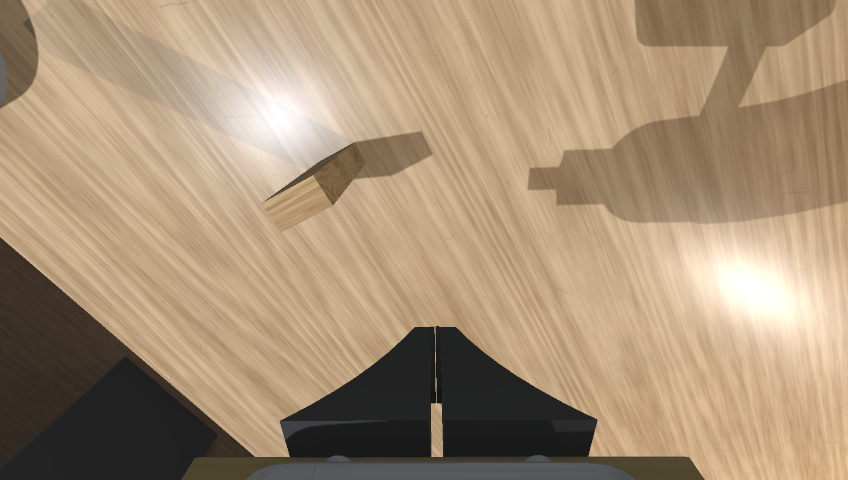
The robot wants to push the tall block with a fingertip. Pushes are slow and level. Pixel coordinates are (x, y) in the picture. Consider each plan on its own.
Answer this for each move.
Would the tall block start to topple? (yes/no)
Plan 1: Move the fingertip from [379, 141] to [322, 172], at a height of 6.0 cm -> yes
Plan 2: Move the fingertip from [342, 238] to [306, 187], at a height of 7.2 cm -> yes
